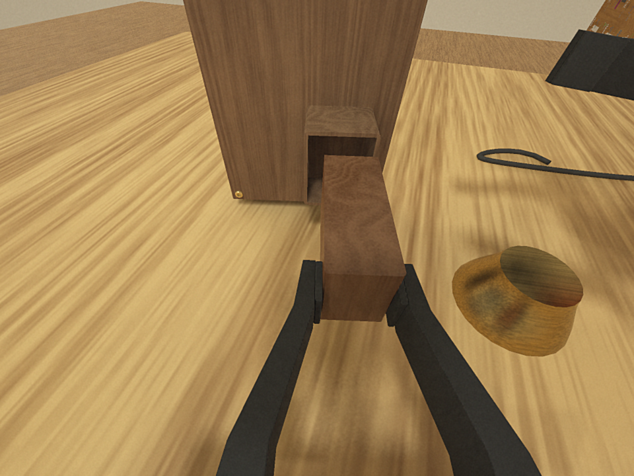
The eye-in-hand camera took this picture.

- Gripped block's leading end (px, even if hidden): (346, 184)
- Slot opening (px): (338, 173)
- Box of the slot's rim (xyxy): [307, 135, 376, 204]
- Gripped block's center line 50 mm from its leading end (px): (354, 266)
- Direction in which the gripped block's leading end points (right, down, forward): [0.03, -0.75, 0.66]
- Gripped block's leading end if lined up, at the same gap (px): (338, 184)
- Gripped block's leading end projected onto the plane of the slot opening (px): (345, 174)
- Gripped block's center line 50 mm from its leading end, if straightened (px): (354, 266)
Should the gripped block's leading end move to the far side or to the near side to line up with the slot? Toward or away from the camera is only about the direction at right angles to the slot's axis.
Near side
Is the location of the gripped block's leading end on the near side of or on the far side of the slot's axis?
Far side
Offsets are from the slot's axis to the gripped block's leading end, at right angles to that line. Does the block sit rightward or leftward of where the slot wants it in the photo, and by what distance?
Rightward, 3.9 mm
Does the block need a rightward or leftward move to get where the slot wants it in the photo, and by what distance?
Leftward, 3.9 mm
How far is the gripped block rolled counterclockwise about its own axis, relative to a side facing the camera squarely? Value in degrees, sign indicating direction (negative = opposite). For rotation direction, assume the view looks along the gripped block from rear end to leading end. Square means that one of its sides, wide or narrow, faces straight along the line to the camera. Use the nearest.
-11
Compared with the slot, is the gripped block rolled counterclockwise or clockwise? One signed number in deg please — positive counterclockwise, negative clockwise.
0
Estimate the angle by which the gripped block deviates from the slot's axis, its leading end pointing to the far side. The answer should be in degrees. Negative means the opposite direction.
0
